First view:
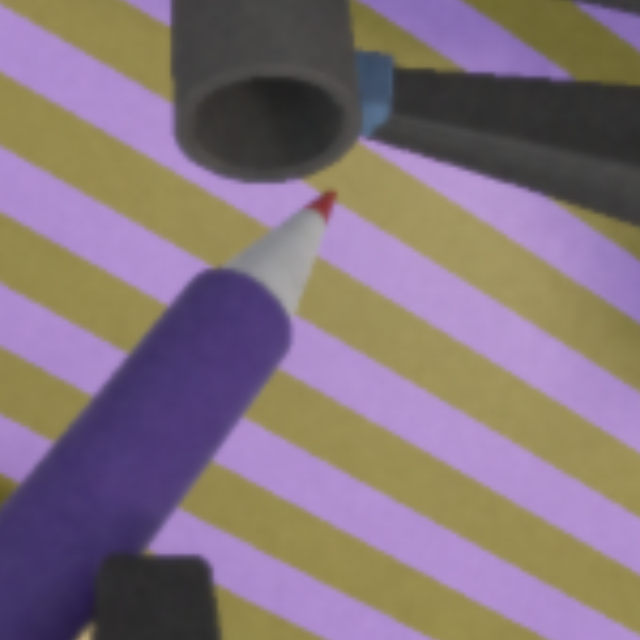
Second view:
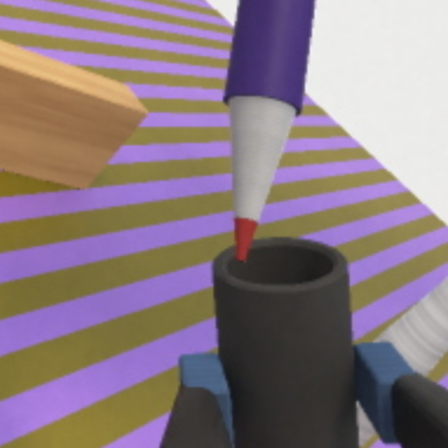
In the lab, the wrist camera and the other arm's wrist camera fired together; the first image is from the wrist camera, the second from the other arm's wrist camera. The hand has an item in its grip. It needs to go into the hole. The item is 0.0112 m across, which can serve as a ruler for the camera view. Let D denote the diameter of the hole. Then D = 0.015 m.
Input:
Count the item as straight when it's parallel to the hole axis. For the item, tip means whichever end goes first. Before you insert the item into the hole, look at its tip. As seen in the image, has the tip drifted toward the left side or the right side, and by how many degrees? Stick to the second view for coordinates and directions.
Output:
The left side, 12 degrees
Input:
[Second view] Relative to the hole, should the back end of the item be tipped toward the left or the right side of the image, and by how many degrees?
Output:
Toward the left side, 12 degrees
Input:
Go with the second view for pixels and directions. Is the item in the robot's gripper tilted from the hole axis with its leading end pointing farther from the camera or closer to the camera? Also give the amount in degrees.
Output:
closer, 31°
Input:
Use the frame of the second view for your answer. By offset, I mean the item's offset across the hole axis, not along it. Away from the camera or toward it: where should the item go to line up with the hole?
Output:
Away from it
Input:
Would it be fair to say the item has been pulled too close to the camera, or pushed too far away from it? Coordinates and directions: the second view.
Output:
pulled
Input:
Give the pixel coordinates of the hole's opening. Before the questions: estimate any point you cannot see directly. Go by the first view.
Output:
(267,129)
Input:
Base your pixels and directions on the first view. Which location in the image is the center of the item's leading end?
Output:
(331,193)
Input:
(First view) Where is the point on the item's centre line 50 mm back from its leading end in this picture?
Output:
(77,525)
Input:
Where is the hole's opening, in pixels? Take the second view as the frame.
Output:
(278,261)
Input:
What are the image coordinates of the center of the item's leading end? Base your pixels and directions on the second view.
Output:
(240,260)
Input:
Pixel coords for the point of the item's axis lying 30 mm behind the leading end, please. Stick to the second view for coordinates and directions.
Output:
(269,52)
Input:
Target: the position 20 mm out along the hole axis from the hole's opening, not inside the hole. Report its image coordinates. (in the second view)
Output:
(269,124)
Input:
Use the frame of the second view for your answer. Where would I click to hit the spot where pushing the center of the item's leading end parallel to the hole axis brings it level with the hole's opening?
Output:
(242,284)
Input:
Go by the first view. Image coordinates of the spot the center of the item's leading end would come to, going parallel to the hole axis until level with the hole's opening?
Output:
(329,167)
